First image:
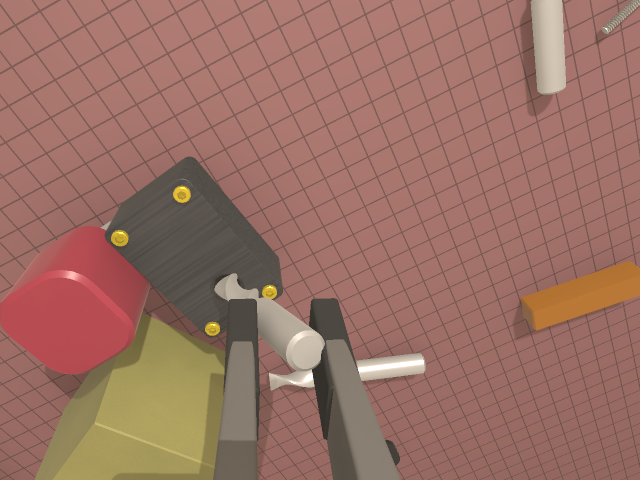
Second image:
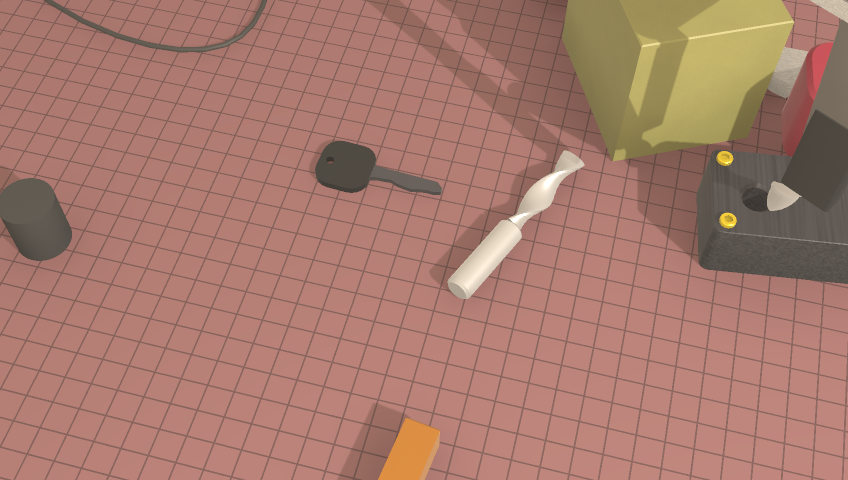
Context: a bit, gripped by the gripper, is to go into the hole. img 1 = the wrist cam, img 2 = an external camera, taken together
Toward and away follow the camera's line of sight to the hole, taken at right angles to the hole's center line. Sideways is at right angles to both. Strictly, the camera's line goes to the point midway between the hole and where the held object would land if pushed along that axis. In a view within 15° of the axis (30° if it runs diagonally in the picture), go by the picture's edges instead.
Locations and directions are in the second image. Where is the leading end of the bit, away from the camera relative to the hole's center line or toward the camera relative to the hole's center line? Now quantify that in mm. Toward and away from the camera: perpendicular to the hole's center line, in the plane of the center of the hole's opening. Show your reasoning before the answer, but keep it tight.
The second image: leading end at x=773, y=197, hole at x=757, y=197
The first image: leading end at x=226, y=283, hole at x=227, y=288
Let g be the gap along the axis, d the offset away from the second image's camera, and s the offset to the right in the second image
s ≈ 5.8 mm
In the second image it looks 2.5 mm out along the axis: 0.64 g + 0.77 d - 0.01 s = 2.5
In the first image it looks -0.6 mm across the axis (right is positive): -0.95 d - 0.32 s = -0.6
Solving: g = 5.6 mm, d = -1.3 mm
Final answer: toward, 1.3 mm
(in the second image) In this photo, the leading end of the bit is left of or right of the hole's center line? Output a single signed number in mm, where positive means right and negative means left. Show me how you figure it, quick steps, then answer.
Leading end at x=773, y=197, hole at x=757, y=197
Gap along the axis ≈ 5.6 mm
Pushed straight in, it lands at x=769, y=205
Its miss has a component of 14.7 px right
Scale that way ≈ 2.51 px/mm
Offset = 14.7 / 2.51 = 5.9 mm
Final answer: 5.9
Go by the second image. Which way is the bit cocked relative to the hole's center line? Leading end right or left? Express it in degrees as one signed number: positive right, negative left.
-13
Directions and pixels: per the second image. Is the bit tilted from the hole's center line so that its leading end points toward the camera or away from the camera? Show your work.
Leading end at x=773, y=197
10 mm back along its center line: x=782, y=192
If it were straight, that would be at x=780, y=182
The difference has a component of 6.8 px toward the camera
At about 1.93 px/mm, that's 6.8 / 1.93 = 3.5 mm
Its tail end leans asin(3.5 / 10) = 20° that way, so its leading end points away from the camera
Final answer: away
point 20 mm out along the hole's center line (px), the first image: x=225, y=314
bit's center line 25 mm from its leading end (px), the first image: x=242, y=297
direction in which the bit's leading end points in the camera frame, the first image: [-0.41, -0.14, 0.90]
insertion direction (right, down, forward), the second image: [-0.01, 0.56, 0.83]
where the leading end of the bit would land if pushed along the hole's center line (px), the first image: x=226, y=276
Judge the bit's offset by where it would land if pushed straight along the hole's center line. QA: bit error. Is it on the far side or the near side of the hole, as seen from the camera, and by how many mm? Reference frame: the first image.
Near side, 6.0 mm
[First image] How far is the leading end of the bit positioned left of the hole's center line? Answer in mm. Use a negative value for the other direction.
0.6
